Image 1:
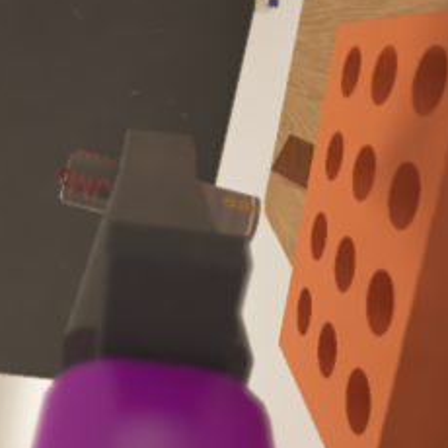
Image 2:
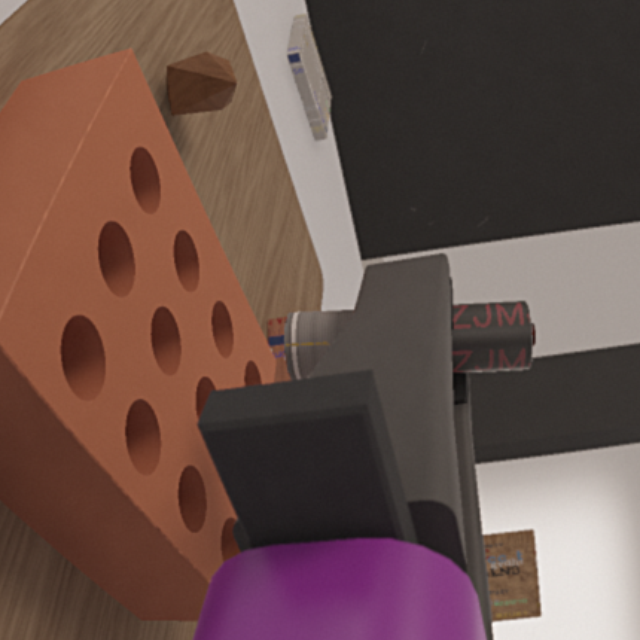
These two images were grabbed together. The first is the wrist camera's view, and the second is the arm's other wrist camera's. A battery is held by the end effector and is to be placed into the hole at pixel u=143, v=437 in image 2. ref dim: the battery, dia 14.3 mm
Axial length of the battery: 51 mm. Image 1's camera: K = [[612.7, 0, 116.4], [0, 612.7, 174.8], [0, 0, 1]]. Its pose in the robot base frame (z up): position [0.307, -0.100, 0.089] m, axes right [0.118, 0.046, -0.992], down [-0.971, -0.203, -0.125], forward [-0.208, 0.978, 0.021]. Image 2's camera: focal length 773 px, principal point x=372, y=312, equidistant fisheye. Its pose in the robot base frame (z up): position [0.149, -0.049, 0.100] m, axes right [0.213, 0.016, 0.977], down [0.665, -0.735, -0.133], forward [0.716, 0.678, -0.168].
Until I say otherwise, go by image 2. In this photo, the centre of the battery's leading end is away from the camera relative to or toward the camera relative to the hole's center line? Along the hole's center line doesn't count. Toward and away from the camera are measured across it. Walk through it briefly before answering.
Image 2: tip at x=289, y=346, hole at x=143, y=437
Image 1: tip at x=252, y=223, hole at x=379, y=302
Let g be the gap along the axis, d the offset away from image 2's camera, and s the offset downward in image 2
s ≈ -14.9 mm
In image 2 it looks 32.1 mm out along the axis: 0.89 g + 0.46 d + 0.03 s = 32.1
In image 1 it looks -16.0 mm across the axis (down is positive): -0.95 d - 0.32 s = -16.0
Solving: g = 25.3 mm, d = 21.9 mm
Answer: away
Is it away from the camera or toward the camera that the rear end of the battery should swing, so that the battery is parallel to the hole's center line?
toward
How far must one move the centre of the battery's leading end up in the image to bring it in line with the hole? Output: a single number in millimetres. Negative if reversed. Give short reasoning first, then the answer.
Tip at x=289, y=346, hole at x=143, y=437
Gap along the axis ≈ 25.3 mm
Pushed straight in, it lands at x=180, y=360
Its miss has a component of 72.2 px up in the image
Scale that way ≈ 4.84 px/mm
Offset = 72.2 / 4.84 = 14.9 mm
Answer: -14.9
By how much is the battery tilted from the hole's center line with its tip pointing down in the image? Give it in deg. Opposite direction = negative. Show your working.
Tip at x=289, y=346
50 mm back along its center line: x=528, y=334
If it were straight, that would be at x=528, y=315
The difference has a component of 18.6 px down in the image
At about 4.88 px/mm, that's 18.6 / 4.88 = 3.8 mm
Its rear end leans asin(3.8 / 50) = 4° that way, so its tip points up in the image
Answer: -4
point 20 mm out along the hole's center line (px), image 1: x=289, y=290
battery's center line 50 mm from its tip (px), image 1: x=67, y=175
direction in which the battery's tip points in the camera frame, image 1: [0.97, 0.25, 0.00]
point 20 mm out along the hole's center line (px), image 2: x=239, y=428
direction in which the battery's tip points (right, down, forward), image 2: [-1.00, 0.05, 0.07]
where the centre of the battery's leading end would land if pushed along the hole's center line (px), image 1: x=349, y=235
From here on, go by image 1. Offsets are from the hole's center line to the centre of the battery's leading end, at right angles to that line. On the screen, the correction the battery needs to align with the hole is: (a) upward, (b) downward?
(b) downward
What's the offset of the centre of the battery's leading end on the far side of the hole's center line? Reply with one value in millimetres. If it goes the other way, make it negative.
21.9
